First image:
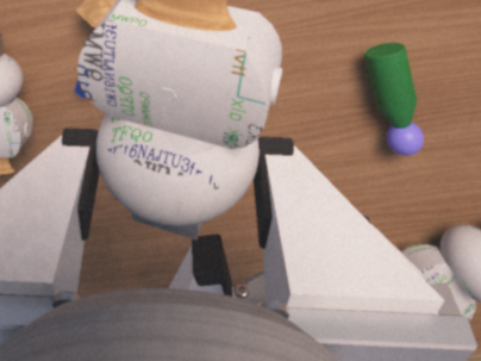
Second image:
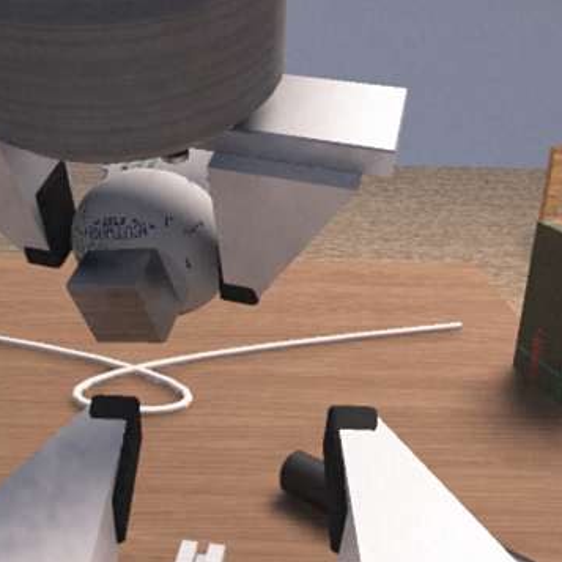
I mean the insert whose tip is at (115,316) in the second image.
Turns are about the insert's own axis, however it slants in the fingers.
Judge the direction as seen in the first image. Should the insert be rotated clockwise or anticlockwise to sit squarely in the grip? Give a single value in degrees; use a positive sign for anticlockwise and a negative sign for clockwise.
16.0
